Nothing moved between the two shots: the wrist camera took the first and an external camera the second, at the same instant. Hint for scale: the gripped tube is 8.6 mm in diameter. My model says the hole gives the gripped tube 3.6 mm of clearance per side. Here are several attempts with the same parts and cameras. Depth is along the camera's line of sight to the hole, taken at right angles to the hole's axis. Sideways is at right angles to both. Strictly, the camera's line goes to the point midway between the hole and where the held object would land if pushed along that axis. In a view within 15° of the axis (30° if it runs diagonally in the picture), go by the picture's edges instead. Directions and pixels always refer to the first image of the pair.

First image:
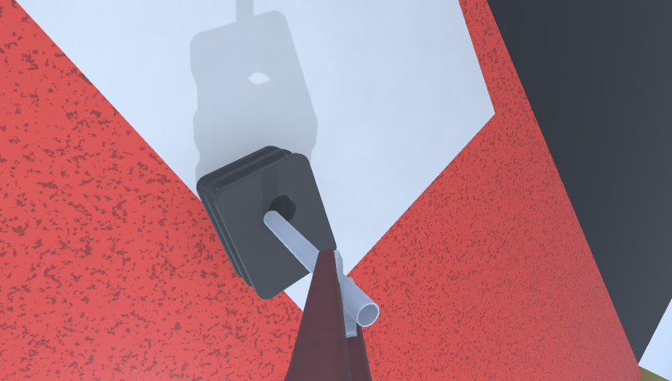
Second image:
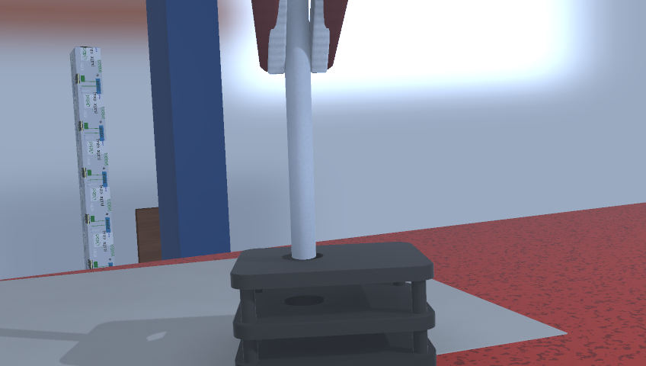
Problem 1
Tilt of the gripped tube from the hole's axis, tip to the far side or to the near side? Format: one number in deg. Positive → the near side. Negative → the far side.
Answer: -3
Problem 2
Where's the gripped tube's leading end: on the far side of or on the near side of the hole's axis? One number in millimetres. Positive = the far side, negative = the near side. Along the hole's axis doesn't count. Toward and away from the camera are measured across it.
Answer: -3.8

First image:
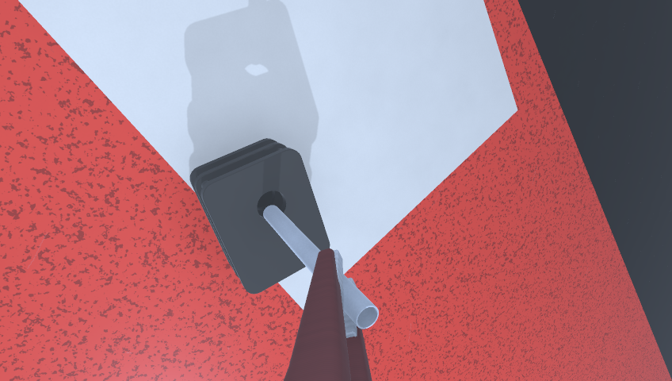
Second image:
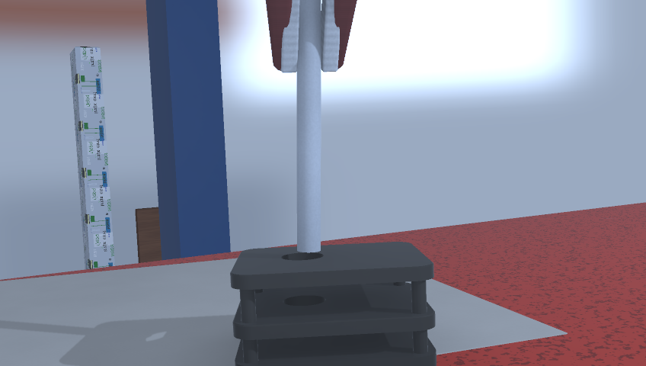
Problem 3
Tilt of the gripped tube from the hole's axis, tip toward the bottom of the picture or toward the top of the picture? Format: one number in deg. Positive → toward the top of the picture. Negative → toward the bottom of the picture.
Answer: 3
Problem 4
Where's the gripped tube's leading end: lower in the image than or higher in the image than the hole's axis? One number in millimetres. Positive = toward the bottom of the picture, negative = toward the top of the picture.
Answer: 3.0

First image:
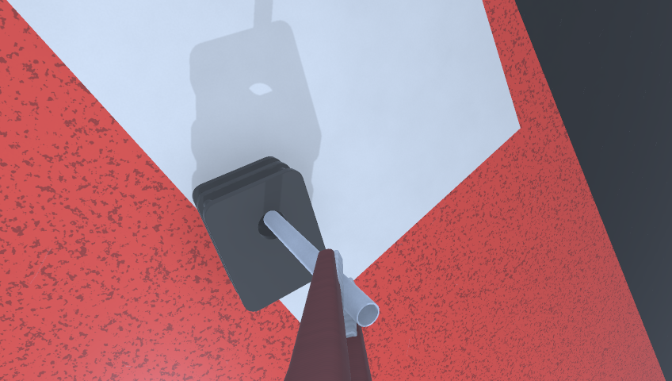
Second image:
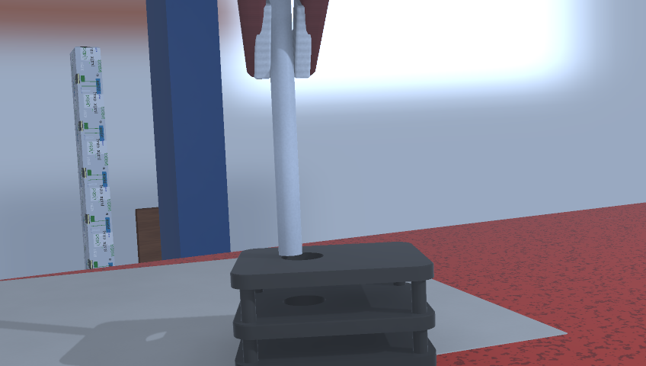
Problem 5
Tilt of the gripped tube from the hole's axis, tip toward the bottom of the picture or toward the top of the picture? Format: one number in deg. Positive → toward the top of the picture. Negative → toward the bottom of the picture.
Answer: 0
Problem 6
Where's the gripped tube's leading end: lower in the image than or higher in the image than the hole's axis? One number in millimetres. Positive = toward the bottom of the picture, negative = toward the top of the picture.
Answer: -4.3

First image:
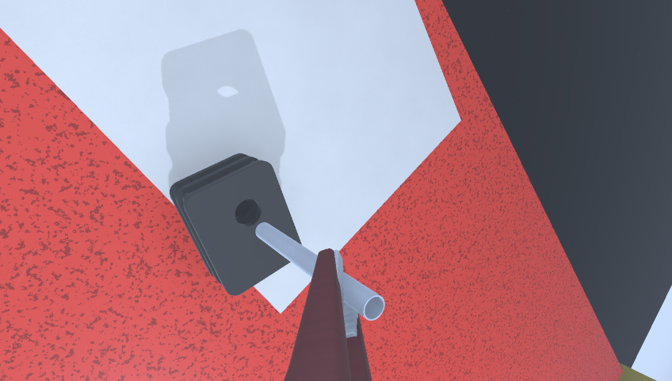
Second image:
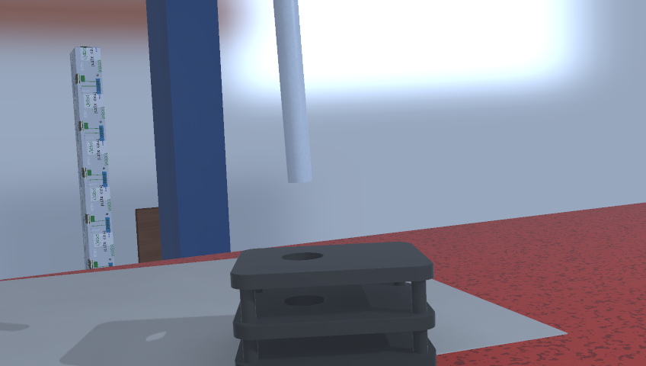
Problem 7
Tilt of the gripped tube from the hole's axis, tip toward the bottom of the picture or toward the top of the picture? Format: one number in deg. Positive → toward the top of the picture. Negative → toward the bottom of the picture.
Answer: -1
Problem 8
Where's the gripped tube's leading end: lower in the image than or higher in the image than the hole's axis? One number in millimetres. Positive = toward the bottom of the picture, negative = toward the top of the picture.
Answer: 1.7

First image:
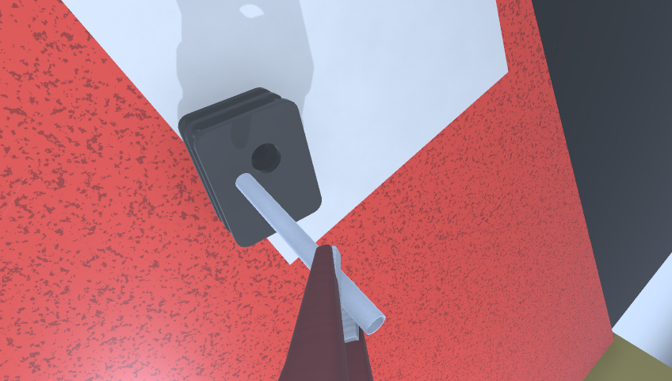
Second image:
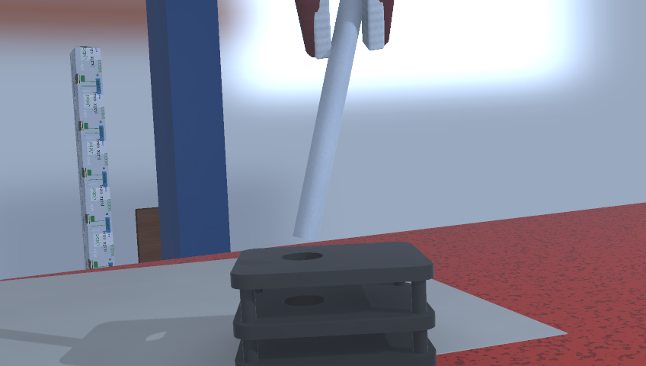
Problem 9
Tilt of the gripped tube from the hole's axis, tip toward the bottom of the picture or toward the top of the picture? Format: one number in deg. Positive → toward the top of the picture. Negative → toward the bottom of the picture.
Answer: 13
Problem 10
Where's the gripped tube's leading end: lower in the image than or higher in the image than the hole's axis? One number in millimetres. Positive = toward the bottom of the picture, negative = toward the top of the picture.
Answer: 4.9
